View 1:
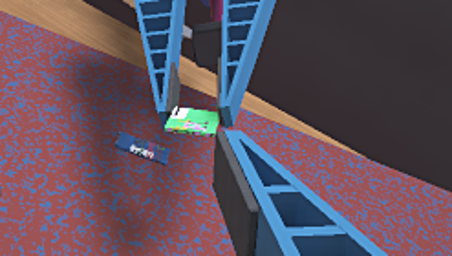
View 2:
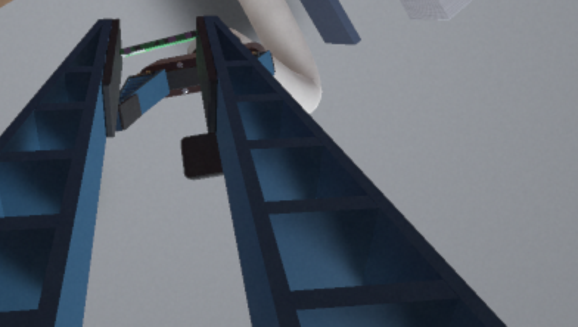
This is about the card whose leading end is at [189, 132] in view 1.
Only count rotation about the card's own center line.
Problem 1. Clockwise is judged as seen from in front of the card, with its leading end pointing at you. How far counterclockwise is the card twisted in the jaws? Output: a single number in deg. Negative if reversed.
-12
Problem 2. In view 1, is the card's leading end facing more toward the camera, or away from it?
toward
